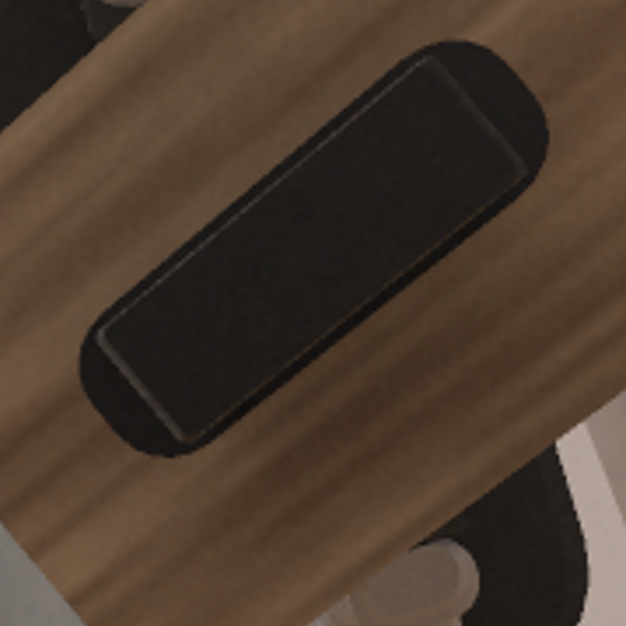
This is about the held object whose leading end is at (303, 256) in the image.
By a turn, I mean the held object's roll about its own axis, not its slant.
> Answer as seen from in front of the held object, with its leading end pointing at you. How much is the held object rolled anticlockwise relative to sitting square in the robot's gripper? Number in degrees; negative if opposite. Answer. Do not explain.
+20.3
